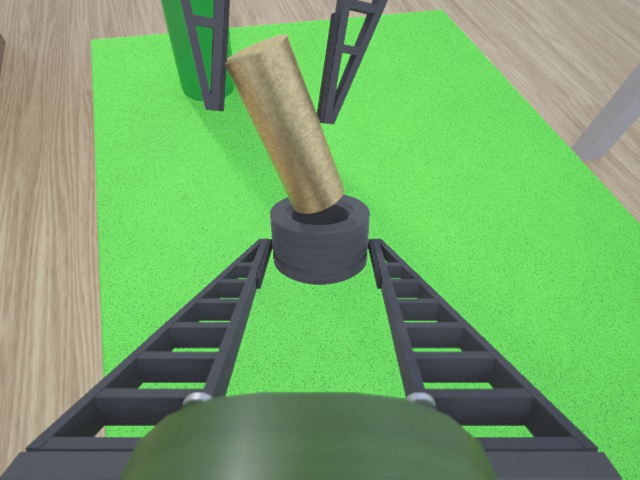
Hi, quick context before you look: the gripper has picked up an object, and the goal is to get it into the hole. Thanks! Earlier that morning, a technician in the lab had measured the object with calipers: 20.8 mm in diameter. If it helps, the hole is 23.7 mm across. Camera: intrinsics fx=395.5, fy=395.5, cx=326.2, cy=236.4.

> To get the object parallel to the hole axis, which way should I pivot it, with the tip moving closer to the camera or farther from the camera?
closer
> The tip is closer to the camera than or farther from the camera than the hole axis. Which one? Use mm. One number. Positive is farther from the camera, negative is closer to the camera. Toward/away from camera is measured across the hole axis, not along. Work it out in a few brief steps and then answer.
Tip at (318, 196), hole at (320, 209)
Gap along the axis ≈ 9.1 mm
Pushed straight in, it lands at (318, 218)
Its miss has a component of 8.5 px closer to the camera
Scale that way ≈ 1.06 px/mm
Offset = 8.5 / 1.06 = 8.0 mm
So: -8.0
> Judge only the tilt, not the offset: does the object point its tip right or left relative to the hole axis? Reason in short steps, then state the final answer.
Tip at (318, 196)
50 mm back along its center line: (261, 63)
If it were straight, that would be at (316, 50)
The difference has a component of 54.1 px left
At about 3.21 px/mm, that's 54.1 / 3.21 = 16.9 mm
Its rear end leans asin(16.9 / 50) = 20° that way, so its tip points right
So: right
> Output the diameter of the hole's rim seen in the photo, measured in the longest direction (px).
58
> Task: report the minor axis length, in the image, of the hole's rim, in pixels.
24
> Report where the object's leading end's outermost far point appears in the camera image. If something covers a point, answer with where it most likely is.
(317, 183)
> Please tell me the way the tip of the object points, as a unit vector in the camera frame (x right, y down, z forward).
[0.33, 0.75, 0.57]
